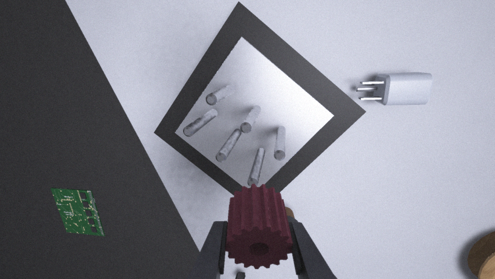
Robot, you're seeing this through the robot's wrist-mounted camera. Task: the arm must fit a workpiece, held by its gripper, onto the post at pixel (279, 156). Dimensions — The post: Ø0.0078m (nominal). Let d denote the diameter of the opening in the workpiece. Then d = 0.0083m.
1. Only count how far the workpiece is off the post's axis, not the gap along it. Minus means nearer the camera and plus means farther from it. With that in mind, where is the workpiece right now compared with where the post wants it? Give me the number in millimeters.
+6.7 mm

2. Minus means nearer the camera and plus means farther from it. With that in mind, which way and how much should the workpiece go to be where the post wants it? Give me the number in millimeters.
-6.7 mm

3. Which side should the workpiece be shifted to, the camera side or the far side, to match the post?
The camera side, 6.7 mm.

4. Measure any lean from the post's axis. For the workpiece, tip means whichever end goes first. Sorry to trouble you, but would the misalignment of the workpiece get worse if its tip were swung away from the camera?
No

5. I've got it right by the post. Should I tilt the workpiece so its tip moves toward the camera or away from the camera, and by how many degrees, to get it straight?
Tip away from the camera, 8.9°

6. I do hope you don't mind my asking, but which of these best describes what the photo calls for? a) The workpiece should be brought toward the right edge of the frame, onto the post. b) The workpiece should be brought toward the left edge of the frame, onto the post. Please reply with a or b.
a

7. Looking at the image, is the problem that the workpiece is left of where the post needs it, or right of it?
It's left of it.

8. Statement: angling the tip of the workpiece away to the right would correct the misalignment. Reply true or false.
true

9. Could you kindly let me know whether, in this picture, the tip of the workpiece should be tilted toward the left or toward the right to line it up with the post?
The tip should be tilted toward the right.
